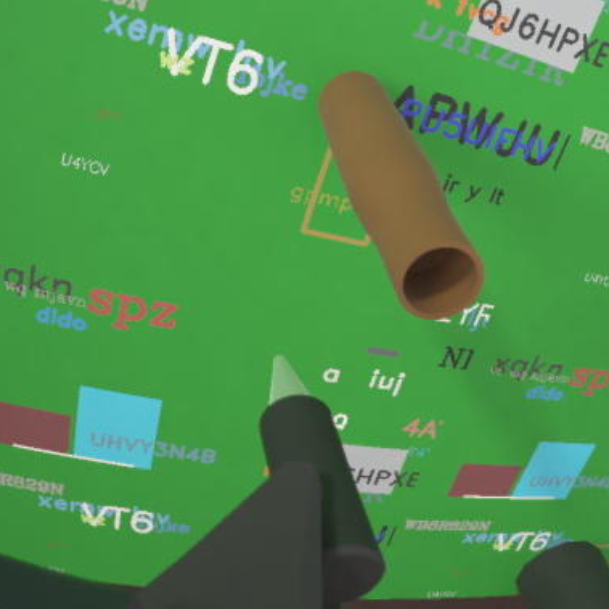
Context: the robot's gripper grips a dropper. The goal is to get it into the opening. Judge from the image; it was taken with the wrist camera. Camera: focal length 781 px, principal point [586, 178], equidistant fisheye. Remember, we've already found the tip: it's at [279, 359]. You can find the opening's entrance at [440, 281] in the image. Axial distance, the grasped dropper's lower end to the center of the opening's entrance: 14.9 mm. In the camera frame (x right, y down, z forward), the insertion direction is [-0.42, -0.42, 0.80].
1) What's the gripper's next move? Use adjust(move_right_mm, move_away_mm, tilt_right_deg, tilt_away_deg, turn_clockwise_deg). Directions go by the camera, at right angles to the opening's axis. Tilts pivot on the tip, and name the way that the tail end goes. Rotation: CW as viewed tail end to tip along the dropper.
adjust(40.3, 4.9, -2, 0, 0)
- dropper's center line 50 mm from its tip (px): [329, 536]
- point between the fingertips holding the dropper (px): [318, 509]
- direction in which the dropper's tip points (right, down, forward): [-0.46, -0.41, 0.79]
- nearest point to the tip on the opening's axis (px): [459, 316]
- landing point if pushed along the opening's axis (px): [272, 319]
